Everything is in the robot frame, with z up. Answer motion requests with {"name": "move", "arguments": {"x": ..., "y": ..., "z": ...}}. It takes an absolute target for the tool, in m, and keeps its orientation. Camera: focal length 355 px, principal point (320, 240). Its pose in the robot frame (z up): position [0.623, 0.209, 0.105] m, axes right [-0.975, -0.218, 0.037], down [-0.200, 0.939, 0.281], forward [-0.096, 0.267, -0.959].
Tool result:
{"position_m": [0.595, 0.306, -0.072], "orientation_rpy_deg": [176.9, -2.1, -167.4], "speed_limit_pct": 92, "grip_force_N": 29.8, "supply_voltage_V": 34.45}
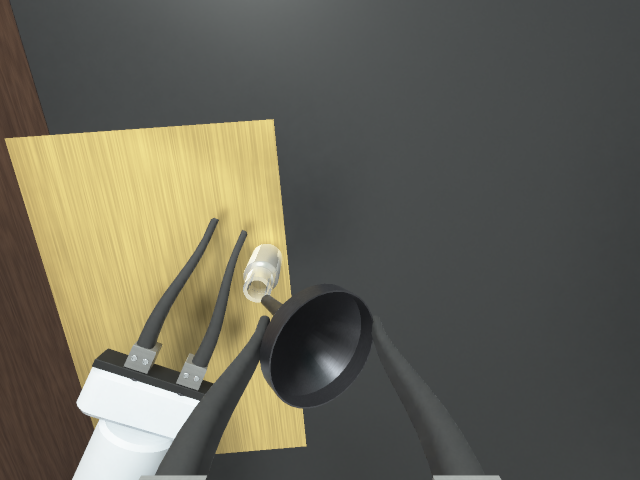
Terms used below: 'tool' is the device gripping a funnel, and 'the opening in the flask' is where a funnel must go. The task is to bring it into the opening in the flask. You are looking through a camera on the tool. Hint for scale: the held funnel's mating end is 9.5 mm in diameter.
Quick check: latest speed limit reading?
92%

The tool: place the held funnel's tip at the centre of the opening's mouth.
{"name": "move", "arguments": {"x": 0.603, "y": 0.305, "z": -0.082}}
